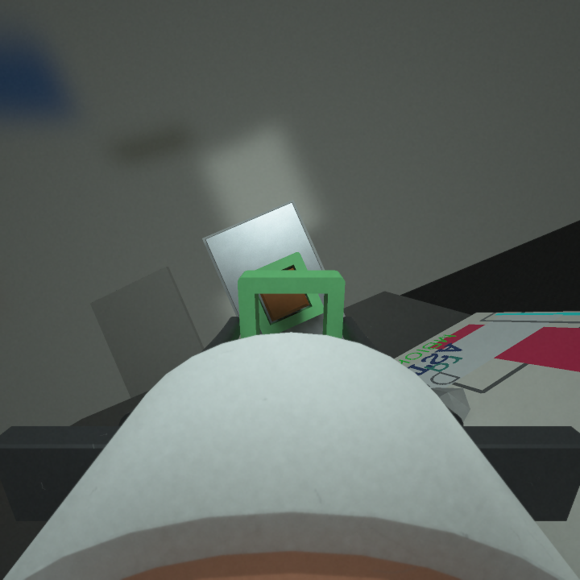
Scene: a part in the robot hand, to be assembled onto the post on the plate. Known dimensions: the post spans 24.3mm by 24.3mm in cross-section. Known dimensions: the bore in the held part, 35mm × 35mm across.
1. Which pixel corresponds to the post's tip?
(282, 294)

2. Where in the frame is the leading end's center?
(291, 315)

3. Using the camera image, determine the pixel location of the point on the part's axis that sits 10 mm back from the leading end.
(291, 323)

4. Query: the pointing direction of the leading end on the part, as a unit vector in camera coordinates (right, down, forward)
[0.00, -0.28, 0.96]

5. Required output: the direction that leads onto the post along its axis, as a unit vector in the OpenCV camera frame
[-0.04, 0.03, 1.00]

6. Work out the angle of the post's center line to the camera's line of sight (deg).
1

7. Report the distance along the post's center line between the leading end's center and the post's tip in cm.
Hard to tell when looking along the axis: roughly 0.50 to 2.20 cm. A look from the side would settle it.

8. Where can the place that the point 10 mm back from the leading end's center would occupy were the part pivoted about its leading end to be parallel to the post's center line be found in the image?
(292, 317)

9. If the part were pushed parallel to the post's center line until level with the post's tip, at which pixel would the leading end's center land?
(290, 314)

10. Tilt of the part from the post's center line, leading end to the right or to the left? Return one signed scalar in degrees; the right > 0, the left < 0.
2

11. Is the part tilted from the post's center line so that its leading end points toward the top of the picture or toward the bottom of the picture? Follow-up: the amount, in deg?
18 degrees up

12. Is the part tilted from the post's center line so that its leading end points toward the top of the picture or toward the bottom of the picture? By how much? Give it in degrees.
18 degrees up

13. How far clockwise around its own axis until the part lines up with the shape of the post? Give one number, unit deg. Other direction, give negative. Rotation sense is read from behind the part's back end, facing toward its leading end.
-24

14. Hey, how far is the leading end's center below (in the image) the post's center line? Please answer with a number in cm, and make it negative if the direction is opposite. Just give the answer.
1.15

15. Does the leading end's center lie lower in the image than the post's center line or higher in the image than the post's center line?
Lower
